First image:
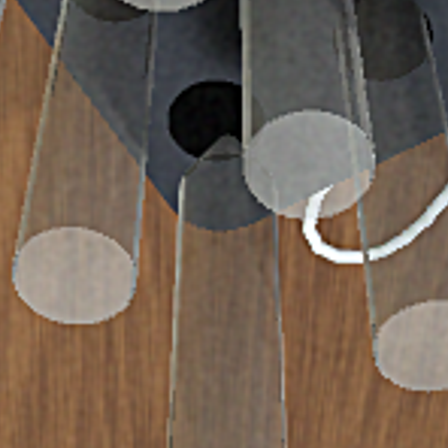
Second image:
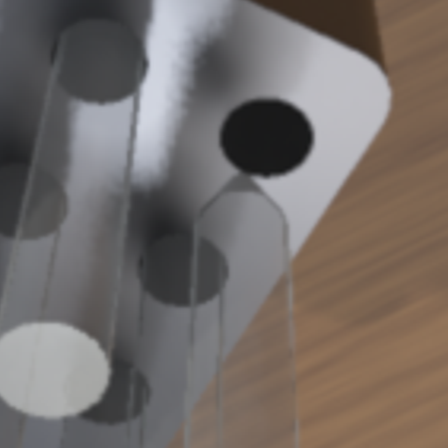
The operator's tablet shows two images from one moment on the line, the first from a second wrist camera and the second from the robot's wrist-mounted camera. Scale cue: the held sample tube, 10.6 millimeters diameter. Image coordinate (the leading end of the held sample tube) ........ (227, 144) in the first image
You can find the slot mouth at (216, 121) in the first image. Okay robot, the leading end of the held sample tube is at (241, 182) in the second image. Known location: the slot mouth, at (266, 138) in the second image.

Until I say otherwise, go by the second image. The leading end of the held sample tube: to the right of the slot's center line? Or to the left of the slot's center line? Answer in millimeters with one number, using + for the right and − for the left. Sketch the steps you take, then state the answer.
Tip at (241, 182), slot at (266, 138)
Gap along the axis ≈ 9.2 mm
Pushed straight in, it lands at (241, 140)
Its miss has a component of 25.3 px to the left
Scale that way ≈ 8.13 px/mm
Offset = 25.3 / 8.13 = 3.1 mm
So: -3.1
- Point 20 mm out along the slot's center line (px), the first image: (214, 220)
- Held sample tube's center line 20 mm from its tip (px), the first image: (227, 251)
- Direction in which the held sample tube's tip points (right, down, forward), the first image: [0.00, -0.47, 0.88]
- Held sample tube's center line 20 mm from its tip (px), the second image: (241, 289)
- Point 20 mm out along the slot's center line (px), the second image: (269, 235)
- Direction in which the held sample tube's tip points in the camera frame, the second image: [0.00, -0.47, 0.88]
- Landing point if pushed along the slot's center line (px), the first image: (227, 101)
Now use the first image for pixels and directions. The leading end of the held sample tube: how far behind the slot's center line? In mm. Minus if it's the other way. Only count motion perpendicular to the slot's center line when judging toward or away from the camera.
-2.8
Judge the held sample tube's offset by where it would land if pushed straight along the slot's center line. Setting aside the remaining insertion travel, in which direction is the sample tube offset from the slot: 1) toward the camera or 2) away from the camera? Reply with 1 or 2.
1
